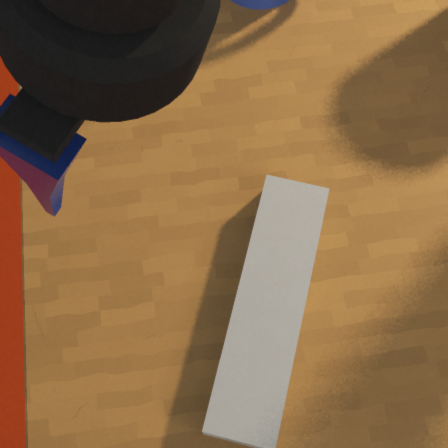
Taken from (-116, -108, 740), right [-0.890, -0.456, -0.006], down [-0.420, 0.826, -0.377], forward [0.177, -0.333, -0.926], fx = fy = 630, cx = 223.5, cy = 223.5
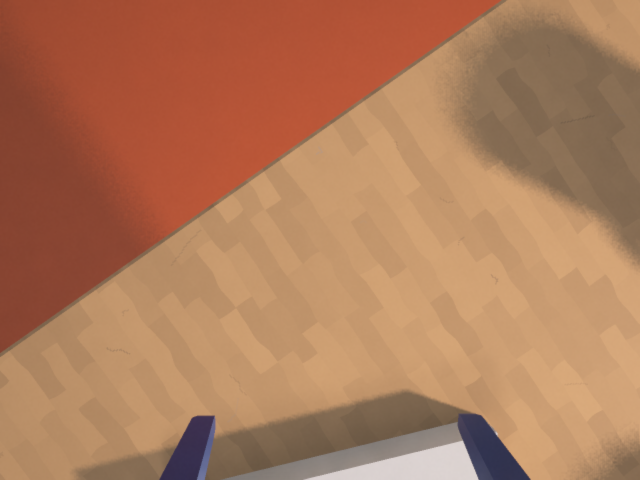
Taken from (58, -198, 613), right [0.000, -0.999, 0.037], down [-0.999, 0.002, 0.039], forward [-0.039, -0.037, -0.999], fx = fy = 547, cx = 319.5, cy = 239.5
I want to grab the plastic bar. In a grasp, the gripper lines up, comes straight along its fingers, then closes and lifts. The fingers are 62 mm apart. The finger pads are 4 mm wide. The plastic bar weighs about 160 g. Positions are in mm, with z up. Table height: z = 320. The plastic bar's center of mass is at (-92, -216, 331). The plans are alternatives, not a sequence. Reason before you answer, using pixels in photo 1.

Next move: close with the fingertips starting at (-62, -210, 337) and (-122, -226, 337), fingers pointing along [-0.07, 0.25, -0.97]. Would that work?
Open fingertips: (225, 291) and (317, 311)
Their height above the table: 17 mm
Way in: clear.
The fingers overlap it by 7 mm from their tips.
Width at the pads: 44 mm
Once gripped, the pads press on it head-on.
Weight: about 160 g
Center of mass: (269, 305)
The pads can hold that.
Answer: Yes

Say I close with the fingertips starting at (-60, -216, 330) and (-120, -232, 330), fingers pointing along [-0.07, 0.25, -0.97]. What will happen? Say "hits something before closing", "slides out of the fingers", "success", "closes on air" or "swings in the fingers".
Open fingertips: (226, 284) and (317, 303)
Their height above the table: 10 mm
Way in: clear.
The fingers overlap it by 14 mm from their tips.
Width at the pads: 44 mm
Once gripped, the pads press on it head-on.
Weight: about 160 g
Center of mass: (269, 305)
The pads can hold that.
Answer: success

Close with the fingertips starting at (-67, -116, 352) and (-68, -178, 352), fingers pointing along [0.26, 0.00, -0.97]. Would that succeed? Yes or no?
Open fingertips: (160, 425) and (209, 332)
Their height above the table: 32 mm
Way in: clear.
Between the pads: nothing. They close 34 mm to the side of it.
Answer: No

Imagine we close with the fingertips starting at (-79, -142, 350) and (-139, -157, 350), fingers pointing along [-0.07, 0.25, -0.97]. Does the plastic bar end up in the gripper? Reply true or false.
Open fingertips: (198, 396) and (299, 419)
Their height above the table: 30 mm
Way in: clear.
Between the pads: nothing. They close 6 mm short of it.
Answer: false
